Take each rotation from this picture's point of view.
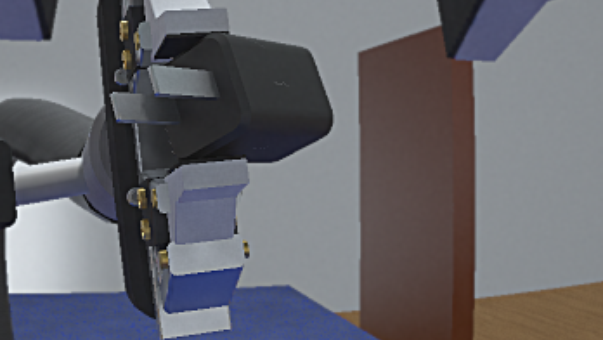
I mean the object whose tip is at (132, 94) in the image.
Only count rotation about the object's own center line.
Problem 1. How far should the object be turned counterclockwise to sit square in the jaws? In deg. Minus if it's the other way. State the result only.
-13
